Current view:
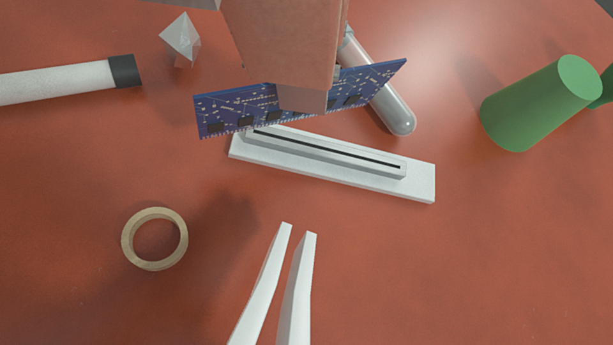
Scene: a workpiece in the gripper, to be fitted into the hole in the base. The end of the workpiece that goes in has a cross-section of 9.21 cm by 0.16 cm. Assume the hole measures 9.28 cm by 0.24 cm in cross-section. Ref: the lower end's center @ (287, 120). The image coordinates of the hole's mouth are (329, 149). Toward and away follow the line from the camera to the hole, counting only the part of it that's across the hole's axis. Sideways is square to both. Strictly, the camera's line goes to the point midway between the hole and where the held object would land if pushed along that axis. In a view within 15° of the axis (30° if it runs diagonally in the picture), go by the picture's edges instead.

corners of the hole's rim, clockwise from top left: (256, 129), (398, 165), (398, 168), (255, 133)
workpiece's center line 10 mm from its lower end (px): (291, 113)
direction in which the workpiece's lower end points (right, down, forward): [-0.23, 0.23, 0.95]
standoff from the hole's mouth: 21.9 mm
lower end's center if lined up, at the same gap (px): (342, 133)
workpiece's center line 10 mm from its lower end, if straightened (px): (291, 110)
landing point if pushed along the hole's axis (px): (280, 138)

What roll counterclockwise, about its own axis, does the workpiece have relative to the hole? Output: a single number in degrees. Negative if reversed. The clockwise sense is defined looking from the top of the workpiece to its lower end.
27

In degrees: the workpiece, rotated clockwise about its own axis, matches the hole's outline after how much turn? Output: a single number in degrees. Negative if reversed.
27

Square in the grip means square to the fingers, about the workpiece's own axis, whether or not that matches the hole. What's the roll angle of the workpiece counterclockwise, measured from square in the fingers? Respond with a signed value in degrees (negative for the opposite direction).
28

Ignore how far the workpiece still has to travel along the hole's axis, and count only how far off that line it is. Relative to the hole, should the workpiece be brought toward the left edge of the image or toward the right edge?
It should be brought toward the right edge.

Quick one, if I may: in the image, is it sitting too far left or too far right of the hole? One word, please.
left

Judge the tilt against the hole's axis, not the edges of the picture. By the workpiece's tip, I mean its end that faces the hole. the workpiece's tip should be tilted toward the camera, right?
yes

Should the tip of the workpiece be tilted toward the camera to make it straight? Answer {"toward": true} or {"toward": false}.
{"toward": true}
